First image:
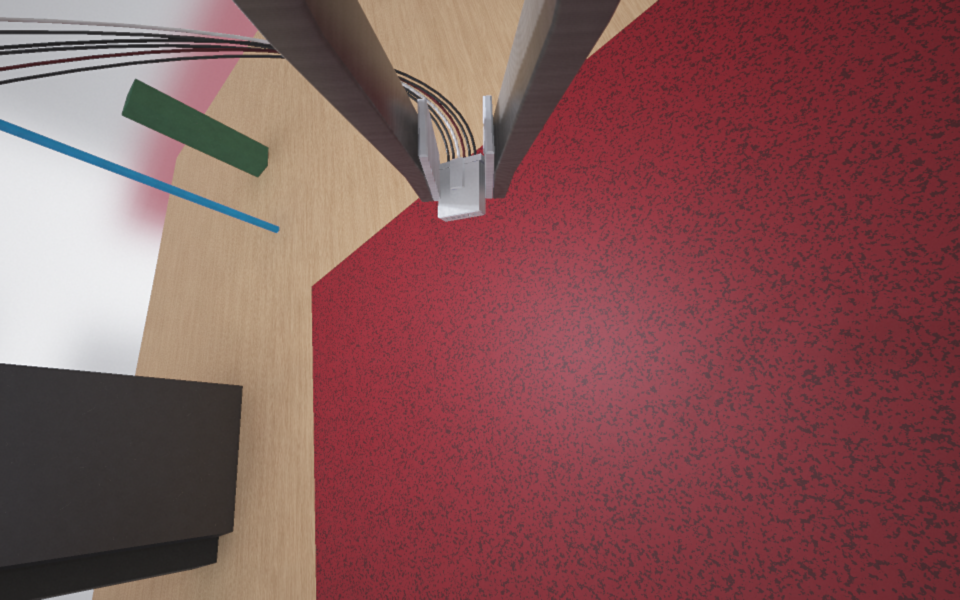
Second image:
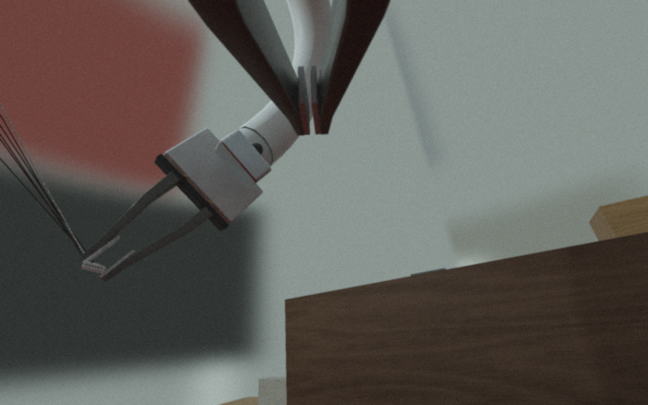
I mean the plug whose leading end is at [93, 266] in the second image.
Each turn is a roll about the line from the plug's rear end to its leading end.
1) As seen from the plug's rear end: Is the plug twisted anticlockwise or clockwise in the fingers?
clockwise

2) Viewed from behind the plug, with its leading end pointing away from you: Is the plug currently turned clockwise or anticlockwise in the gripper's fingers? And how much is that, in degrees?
26 degrees clockwise

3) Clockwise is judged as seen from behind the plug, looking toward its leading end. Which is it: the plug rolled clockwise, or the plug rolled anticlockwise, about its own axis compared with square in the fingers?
clockwise

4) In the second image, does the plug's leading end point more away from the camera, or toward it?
toward

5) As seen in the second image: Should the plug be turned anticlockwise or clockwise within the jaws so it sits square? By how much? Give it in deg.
26 degrees clockwise
